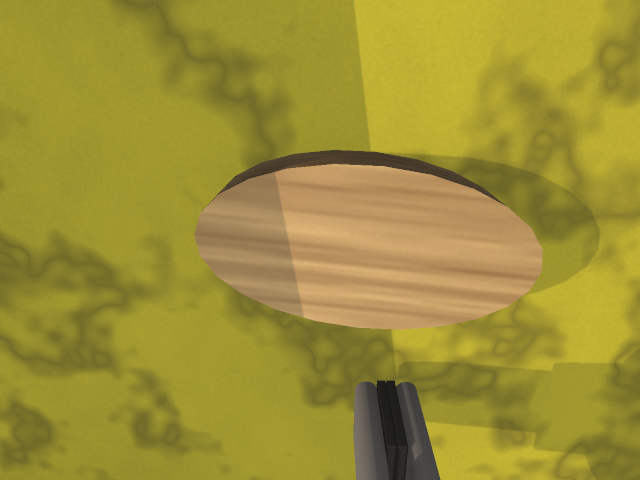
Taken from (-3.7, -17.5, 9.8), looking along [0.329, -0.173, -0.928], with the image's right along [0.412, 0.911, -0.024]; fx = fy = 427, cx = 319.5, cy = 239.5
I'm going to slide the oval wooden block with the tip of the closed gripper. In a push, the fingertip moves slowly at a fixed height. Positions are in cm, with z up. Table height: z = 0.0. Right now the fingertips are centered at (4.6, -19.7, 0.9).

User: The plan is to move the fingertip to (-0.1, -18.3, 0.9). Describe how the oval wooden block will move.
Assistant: It slides along with almost no turn.

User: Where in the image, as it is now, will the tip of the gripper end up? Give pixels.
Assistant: (363, 242)

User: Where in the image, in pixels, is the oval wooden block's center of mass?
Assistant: (366, 239)
